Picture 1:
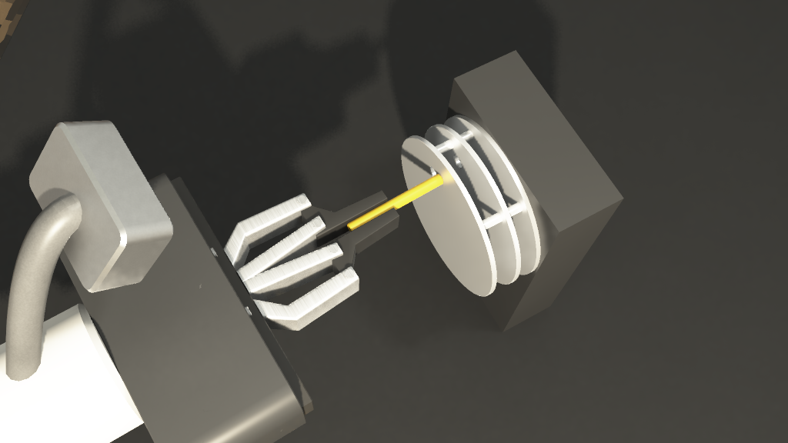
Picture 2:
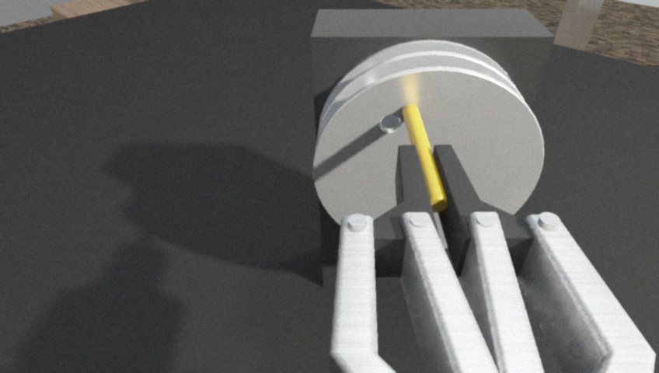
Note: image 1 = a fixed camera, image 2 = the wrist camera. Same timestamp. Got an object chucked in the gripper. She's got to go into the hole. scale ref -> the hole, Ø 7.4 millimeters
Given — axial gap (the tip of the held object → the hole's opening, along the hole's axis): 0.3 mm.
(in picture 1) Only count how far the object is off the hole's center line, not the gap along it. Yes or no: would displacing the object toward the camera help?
No
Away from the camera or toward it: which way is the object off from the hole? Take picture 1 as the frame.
toward
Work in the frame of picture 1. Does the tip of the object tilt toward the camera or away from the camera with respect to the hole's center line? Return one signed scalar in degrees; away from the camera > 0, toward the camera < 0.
1
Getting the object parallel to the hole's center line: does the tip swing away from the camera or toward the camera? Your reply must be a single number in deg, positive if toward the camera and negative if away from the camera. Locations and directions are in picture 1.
1
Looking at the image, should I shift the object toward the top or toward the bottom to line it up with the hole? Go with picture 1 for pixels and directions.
Shift it toward the top of the image.
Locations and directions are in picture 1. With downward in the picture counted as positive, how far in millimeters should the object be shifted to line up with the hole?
-4.2 mm
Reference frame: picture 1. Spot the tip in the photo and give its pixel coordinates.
[440, 178]
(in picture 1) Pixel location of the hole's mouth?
[433, 173]
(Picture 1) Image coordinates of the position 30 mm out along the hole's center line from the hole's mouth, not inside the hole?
[383, 197]
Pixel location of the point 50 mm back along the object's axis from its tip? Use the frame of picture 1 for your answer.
[357, 224]
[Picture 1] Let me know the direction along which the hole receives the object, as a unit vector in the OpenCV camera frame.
[0.87, -0.43, 0.23]
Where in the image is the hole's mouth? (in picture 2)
[390, 123]
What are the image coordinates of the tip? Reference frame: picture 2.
[409, 110]
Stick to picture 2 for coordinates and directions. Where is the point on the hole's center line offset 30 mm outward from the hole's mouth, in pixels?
[394, 169]
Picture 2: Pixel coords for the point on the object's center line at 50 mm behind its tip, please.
[434, 194]
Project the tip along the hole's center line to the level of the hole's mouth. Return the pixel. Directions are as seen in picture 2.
[409, 109]
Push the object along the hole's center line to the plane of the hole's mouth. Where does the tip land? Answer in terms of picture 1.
[441, 178]
